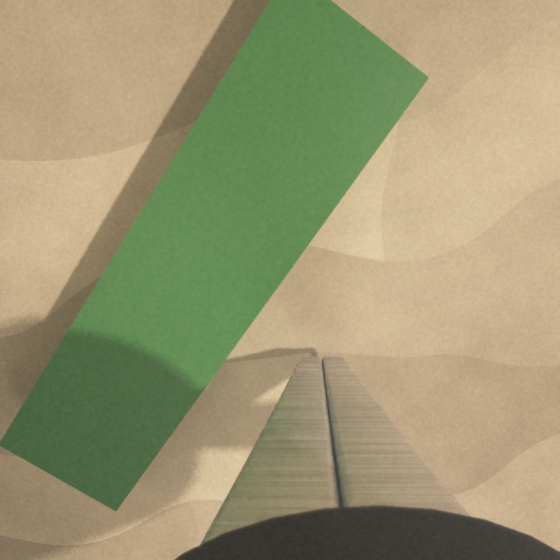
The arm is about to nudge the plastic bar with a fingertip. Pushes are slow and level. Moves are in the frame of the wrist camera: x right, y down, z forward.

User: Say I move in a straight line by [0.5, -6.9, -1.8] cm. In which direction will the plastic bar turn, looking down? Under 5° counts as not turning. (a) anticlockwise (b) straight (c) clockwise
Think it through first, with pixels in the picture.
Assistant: The push goes from [321, 362] to [347, 121].
In the picture, it goes mostly up.
The center of mass is at [195, 275].
The push's line passes right of the center of mass.
Pushing up, right of the center of mass, turns it counterclockwise.
Answer: a
